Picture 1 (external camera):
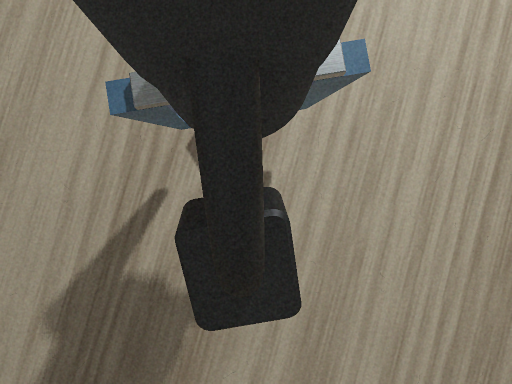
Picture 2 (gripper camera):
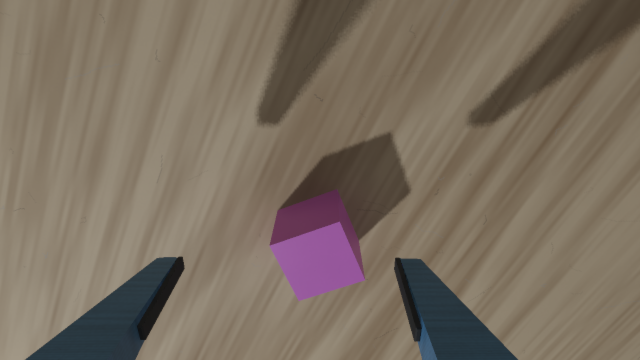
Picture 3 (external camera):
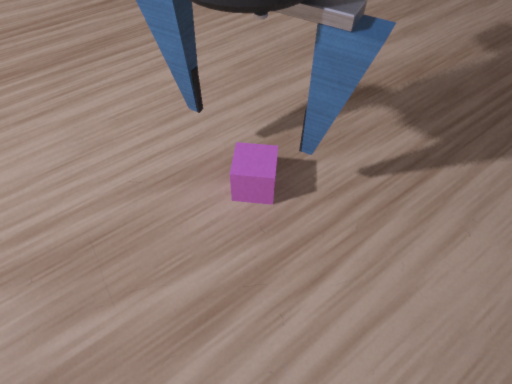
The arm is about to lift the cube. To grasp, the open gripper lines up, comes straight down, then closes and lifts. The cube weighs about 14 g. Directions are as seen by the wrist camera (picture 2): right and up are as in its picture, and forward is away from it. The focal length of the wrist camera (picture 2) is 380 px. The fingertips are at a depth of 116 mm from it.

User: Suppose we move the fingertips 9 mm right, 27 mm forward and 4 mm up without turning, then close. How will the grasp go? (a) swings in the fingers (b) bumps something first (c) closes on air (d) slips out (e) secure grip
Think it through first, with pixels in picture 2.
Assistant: Open fingertips: (234, 235) and (405, 236)
Their height above the table: 11 mm
Way in: clear.
The fingers overlap it by 14 mm from their tips.
Width at the pads: 28 mm
Once gripped, the pads press on it about 20° from head-on.
Weight: about 14 g
Center of mass: (318, 243), 2 mm horizontally from the middle of where it's gripped
The pads can hold that.
Answer: e

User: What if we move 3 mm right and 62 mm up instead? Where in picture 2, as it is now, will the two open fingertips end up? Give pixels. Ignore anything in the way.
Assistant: (193, 57) and (403, 57)

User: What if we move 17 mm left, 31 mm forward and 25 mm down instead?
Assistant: (167, 309) and (333, 310)

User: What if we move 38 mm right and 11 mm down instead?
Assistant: (307, 299) and (518, 300)

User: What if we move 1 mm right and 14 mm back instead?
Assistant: (167, 273) and (407, 274)
